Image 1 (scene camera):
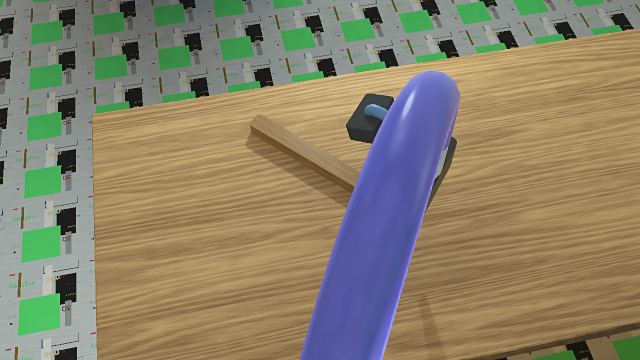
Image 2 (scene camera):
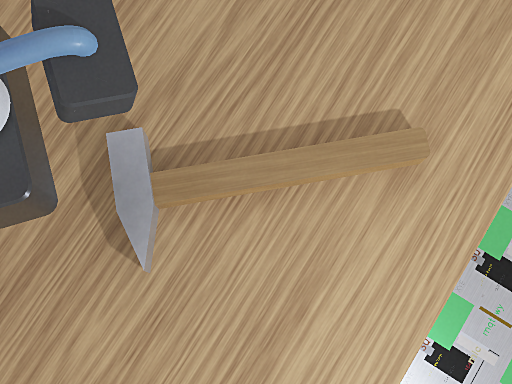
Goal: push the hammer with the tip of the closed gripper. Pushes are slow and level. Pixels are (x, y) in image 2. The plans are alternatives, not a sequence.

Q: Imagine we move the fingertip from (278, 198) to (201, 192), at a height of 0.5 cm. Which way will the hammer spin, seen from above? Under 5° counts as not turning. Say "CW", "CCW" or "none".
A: CCW

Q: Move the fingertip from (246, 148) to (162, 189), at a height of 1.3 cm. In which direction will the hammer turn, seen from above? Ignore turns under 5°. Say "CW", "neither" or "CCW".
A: CW

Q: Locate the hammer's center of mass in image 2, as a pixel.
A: (153, 186)

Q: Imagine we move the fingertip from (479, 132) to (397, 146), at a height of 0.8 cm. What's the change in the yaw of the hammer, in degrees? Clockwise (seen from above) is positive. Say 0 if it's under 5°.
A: 0

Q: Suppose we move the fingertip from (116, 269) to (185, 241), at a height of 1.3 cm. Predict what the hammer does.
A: It slides, and turns counterclockwise by about 30° (seen from above).

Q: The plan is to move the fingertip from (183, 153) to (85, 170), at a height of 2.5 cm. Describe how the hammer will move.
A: It slides, and turns counterclockwise by about 40° (seen from above).
